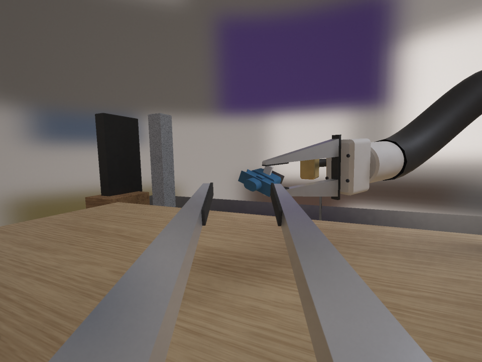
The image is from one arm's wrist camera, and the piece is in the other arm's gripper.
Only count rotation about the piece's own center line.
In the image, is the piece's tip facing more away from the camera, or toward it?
Toward

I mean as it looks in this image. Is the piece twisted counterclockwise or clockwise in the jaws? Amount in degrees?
Clockwise, 23°

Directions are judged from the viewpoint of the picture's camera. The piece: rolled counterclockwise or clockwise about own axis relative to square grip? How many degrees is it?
Clockwise, 23°
